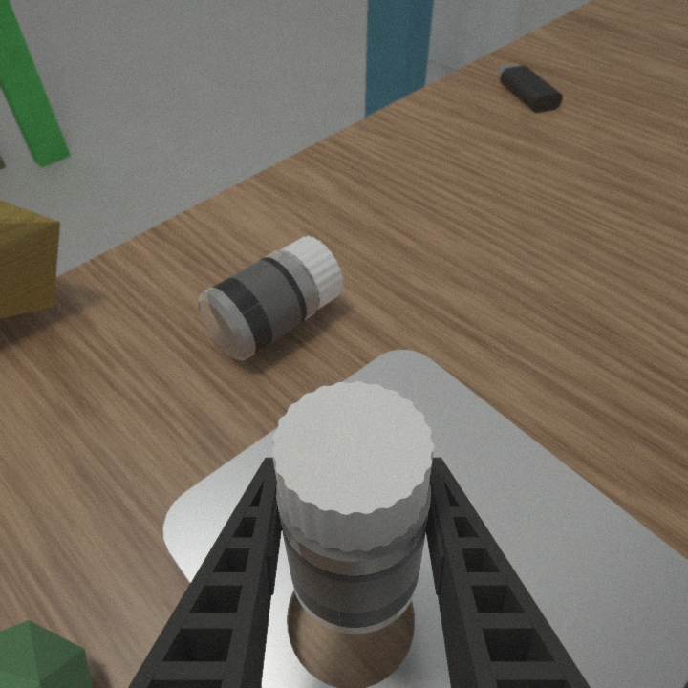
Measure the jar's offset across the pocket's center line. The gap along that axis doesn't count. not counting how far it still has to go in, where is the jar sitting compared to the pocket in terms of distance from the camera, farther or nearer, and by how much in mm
farther, 2.6 mm
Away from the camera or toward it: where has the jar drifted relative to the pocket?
Away from it
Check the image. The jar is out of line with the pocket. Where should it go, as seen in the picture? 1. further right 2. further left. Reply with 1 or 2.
2
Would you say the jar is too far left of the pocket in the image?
No
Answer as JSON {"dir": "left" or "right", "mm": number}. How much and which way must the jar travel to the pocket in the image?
{"dir": "left", "mm": 0.8}
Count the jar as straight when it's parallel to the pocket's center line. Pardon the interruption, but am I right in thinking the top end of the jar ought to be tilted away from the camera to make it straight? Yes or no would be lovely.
No
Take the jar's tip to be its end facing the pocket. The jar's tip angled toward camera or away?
toward
